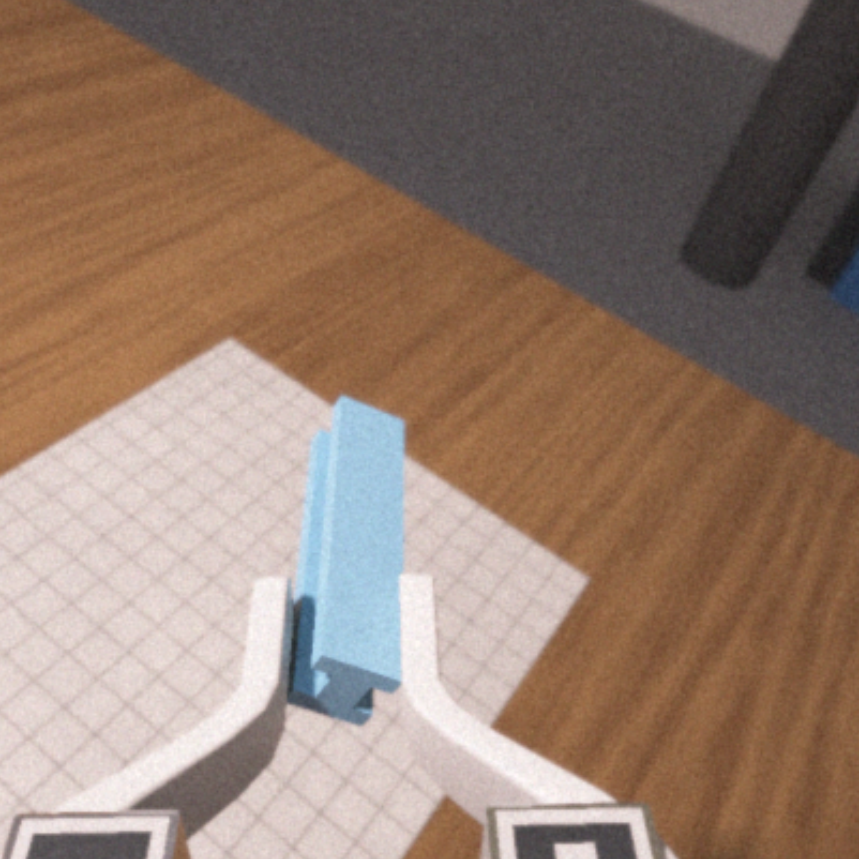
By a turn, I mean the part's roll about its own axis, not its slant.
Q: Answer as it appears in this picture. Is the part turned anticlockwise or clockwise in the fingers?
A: clockwise
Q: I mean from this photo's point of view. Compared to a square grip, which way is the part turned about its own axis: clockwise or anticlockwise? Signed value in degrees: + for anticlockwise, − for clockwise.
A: -29
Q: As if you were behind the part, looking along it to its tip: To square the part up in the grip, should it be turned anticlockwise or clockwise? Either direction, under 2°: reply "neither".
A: anticlockwise
